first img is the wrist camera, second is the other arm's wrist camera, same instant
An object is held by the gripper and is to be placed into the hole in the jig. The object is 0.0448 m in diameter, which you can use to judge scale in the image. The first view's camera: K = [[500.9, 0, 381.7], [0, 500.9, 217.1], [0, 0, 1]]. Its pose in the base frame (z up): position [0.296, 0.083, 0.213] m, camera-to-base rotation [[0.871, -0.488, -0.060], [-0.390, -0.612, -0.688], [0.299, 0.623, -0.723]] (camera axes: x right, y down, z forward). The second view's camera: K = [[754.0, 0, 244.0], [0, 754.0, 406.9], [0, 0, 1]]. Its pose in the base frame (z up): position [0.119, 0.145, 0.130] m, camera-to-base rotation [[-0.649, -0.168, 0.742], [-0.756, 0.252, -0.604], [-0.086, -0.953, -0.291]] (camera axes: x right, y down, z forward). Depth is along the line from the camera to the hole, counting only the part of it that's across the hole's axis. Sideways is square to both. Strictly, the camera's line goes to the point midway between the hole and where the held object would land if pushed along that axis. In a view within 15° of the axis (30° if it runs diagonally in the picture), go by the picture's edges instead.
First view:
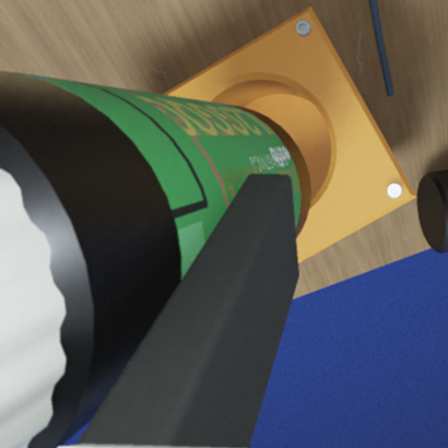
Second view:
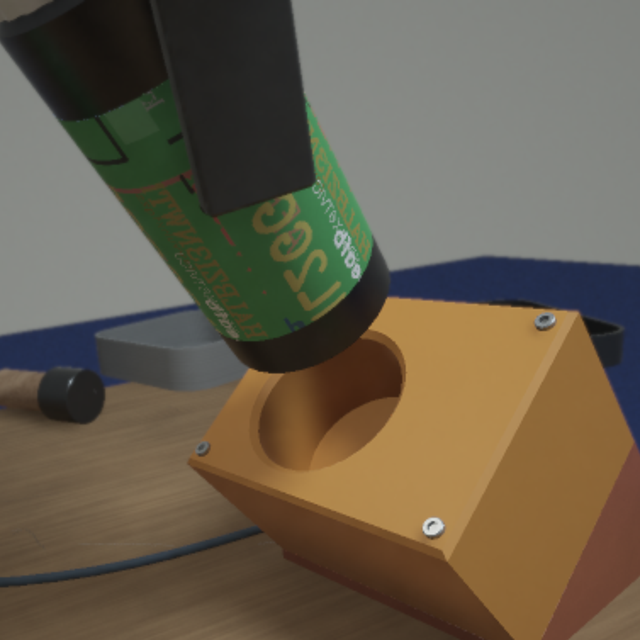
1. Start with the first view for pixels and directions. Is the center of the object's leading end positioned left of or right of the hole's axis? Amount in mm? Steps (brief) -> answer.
Leading end at (232, 188), hole at (260, 150)
Gap along the axis ≈ 27.2 mm
Pushed straight in, it lands at (258, 186)
Its miss has a component of 2.5 px left
Scale that way ≈ 3.04 px/mm
Offset = 2.5 / 3.04 = 0.8 mm
Final answer: Left, 0.8 mm

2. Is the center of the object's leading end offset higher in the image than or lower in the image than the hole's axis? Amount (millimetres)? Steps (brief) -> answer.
Leading end at (232, 188), hole at (260, 150)
Gap along the axis ≈ 27.2 mm
Pushed straight in, it lands at (258, 186)
Its miss has a component of 35.9 px down in the image
Scale that way ≈ 3.07 px/mm
Offset = 35.9 / 3.07 = 11.7 mm
Final answer: Lower, 11.7 mm

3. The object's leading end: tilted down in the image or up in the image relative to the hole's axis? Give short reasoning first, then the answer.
Leading end at (232, 188)
50 mm back along its center line: (127, 219)
If it were straight, that would be at (142, 198)
The difference has a component of 21.8 px down in the image
At about 5.68 px/mm, that's 21.8 / 5.68 = 3.8 mm
Its rear end leans asin(3.8 / 50) = 4° that way, so its leading end points up in the image
Final answer: Up
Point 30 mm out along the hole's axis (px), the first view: (231, 145)
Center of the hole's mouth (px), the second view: (323, 397)
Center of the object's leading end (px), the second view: (309, 309)
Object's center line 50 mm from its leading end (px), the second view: (213, 152)
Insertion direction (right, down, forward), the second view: [0.55, 0.57, 0.61]
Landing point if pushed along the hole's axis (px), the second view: (357, 373)
